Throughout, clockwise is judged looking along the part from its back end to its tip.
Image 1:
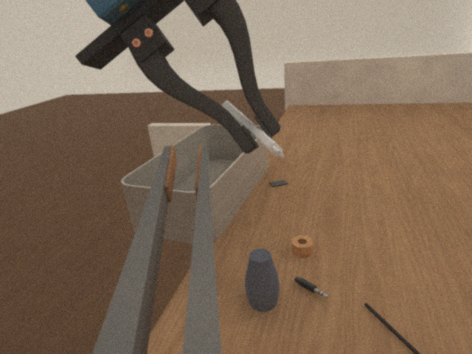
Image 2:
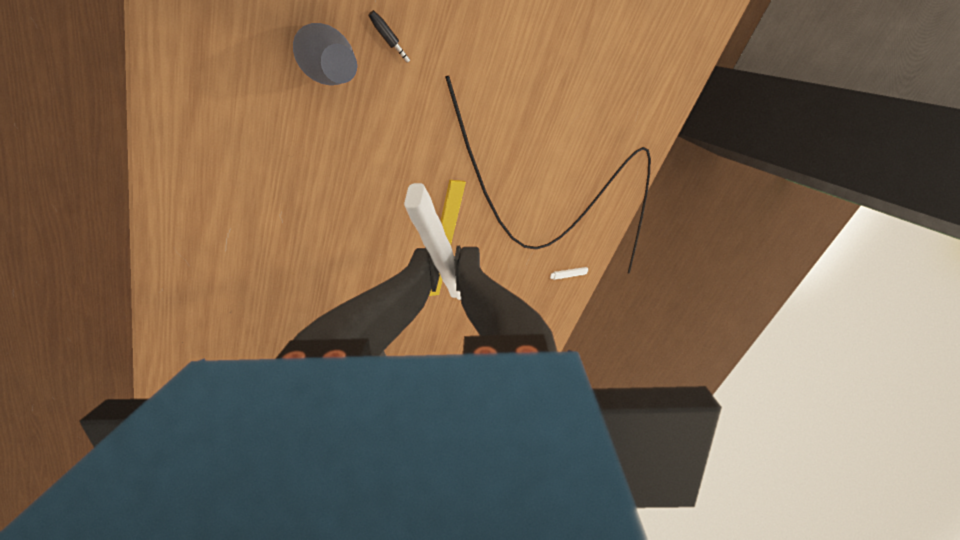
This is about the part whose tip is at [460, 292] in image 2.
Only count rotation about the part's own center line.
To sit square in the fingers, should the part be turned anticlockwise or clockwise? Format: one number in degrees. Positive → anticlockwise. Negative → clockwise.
6.9

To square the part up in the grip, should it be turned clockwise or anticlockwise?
anticlockwise

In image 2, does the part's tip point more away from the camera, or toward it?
away
